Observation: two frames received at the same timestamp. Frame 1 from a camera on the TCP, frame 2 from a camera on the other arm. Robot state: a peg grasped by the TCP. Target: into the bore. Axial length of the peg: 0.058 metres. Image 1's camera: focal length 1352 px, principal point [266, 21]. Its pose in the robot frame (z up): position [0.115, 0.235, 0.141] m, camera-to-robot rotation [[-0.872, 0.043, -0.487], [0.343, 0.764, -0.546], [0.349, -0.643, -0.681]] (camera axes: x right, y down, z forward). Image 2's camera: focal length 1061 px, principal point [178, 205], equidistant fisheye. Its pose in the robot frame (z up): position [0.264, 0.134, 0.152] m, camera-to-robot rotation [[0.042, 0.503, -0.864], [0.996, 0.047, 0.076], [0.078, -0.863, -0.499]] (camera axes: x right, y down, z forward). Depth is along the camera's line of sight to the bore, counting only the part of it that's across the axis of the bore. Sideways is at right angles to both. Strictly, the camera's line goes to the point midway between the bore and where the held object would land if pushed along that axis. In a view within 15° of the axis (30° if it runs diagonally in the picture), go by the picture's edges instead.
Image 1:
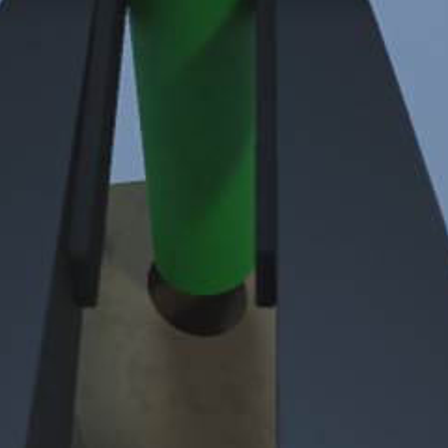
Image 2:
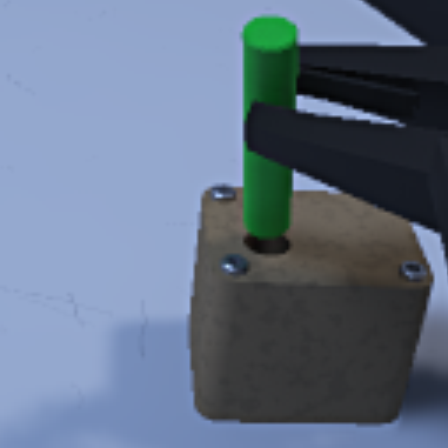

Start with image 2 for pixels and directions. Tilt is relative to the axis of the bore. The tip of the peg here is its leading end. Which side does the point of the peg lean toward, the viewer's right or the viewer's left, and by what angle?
The viewer's right, 4°
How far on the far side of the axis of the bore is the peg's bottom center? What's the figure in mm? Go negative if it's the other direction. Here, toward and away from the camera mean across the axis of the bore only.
-1.0
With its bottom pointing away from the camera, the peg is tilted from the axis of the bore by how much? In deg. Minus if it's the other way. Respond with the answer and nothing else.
20
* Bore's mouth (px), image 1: [197, 289]
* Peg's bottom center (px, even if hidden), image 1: [206, 253]
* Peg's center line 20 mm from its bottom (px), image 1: [199, 132]
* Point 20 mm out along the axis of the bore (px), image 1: [261, 185]
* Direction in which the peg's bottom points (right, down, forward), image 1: [0.00, 0.69, 0.72]
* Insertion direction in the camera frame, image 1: [-0.35, 0.64, 0.68]
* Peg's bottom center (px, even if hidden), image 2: [267, 222]
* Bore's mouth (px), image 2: [267, 242]
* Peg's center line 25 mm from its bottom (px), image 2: [268, 148]
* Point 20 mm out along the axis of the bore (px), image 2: [277, 169]
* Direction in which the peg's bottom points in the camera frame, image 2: [0.05, 0.65, 0.76]
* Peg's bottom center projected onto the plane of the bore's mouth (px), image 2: [264, 244]
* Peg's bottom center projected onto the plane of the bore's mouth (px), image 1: [188, 283]
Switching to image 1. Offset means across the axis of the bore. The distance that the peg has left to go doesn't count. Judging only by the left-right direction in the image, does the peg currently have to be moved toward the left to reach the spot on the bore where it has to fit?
No
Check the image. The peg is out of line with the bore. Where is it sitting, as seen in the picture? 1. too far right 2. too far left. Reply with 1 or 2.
2
